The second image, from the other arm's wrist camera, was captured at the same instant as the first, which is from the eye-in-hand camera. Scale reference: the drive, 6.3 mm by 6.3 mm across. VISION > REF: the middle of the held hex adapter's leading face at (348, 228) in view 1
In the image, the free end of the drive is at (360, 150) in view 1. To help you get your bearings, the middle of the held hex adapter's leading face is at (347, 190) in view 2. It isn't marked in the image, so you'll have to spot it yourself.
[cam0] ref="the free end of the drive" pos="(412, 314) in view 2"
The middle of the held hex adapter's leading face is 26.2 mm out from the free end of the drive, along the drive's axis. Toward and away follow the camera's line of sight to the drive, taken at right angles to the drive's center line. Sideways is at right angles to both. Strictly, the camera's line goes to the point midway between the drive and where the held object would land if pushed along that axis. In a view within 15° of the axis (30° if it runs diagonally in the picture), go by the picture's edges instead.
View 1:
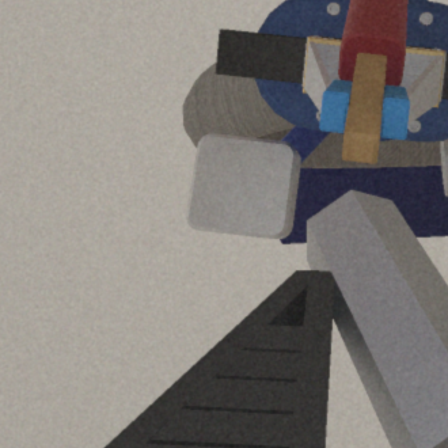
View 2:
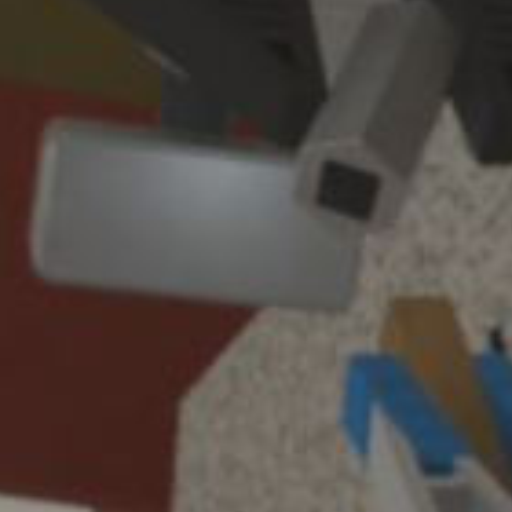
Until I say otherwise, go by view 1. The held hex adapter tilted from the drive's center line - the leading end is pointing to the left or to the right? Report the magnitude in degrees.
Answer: 27° left
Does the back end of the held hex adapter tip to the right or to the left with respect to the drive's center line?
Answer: right
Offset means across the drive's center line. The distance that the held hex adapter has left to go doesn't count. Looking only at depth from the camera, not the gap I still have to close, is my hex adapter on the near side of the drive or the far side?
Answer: It's on the near side.
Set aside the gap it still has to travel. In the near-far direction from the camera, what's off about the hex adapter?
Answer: It's too near the camera.
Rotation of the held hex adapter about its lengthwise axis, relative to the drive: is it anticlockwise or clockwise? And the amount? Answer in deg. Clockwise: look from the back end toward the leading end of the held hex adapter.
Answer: 2° anticlockwise
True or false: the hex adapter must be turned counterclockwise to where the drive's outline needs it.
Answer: False
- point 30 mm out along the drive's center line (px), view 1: (343, 279)
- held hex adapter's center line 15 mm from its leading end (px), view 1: (393, 311)
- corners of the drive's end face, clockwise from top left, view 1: (346, 137), (376, 140), (373, 164), (344, 161)
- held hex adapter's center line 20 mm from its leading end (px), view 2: (388, 98)
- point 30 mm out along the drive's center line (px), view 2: (349, 128)
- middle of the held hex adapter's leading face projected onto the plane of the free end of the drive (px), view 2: (399, 357)
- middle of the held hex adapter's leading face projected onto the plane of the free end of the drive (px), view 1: (362, 123)
